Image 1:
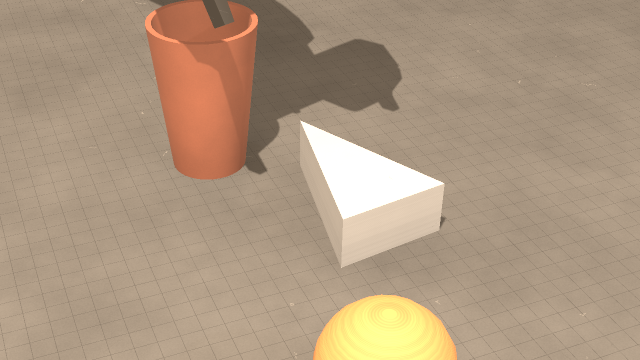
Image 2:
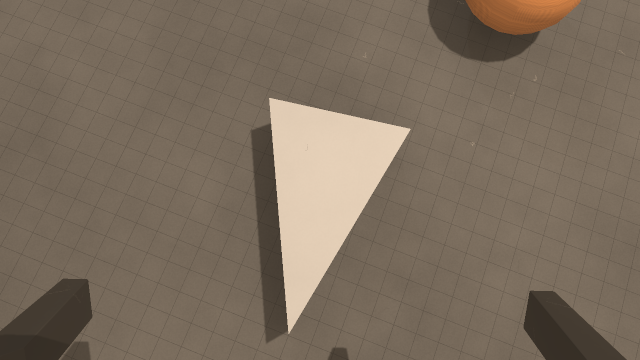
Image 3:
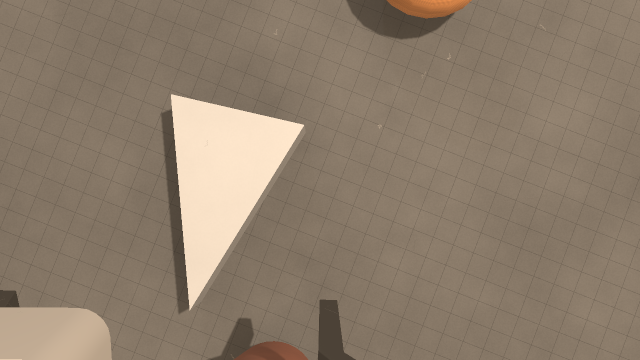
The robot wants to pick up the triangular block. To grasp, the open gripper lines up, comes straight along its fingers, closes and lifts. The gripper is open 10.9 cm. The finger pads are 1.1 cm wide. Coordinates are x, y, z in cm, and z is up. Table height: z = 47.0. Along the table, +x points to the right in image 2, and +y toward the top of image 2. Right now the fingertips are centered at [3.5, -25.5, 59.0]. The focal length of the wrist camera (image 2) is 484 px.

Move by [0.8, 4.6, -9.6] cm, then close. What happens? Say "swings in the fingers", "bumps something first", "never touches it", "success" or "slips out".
success
